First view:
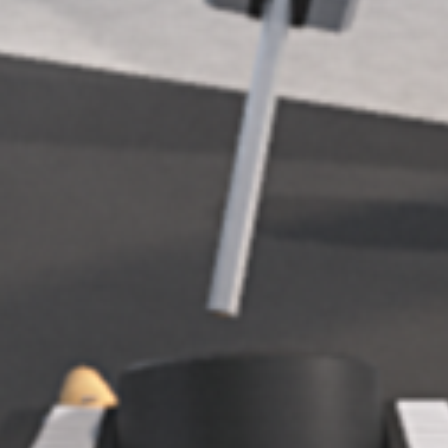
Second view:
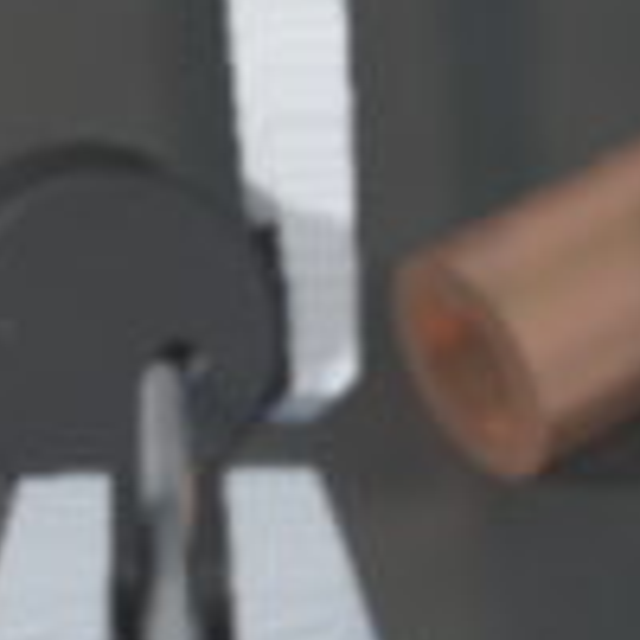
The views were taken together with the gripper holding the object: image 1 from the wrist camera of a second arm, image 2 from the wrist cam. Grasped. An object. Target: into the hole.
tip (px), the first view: (221, 314)
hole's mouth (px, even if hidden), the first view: (197, 373)
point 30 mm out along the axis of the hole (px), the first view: (192, 126)
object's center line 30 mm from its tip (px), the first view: (266, 75)
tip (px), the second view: (164, 380)
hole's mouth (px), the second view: (180, 358)
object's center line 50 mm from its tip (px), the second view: (171, 578)
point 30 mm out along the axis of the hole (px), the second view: (269, 454)
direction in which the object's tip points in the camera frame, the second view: [-0.02, -0.24, 0.97]
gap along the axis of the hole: 7.0 mm
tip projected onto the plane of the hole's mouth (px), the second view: (146, 360)
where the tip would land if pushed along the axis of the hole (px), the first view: (222, 373)

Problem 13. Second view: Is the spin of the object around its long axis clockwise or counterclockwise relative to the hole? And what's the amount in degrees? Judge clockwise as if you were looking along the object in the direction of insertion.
Unclear from this view: probably between 18° clockwise and 23° counterclockwise. A closer look or another angle would help.

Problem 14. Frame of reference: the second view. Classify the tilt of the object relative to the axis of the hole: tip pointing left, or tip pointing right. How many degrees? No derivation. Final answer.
right, 12°
